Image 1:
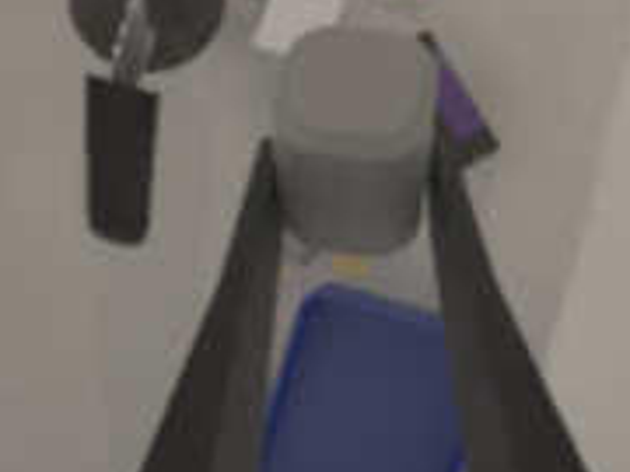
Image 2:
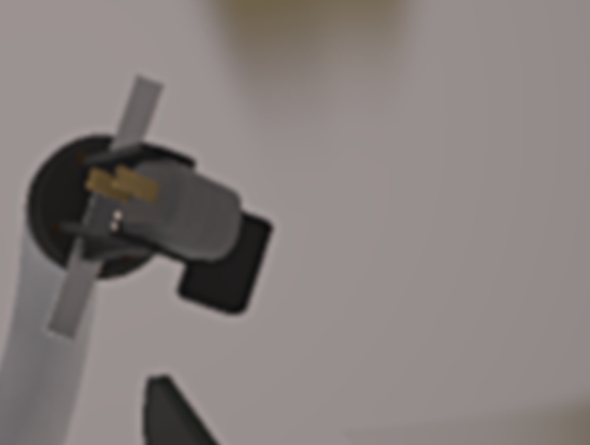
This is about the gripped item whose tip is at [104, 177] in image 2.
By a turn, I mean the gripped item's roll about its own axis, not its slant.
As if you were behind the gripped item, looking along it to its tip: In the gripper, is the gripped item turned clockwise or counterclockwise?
clockwise

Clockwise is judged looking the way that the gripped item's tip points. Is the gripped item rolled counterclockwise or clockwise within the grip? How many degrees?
10 degrees clockwise

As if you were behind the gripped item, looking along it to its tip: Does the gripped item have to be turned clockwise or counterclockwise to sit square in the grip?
counterclockwise

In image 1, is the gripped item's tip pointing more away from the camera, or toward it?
away
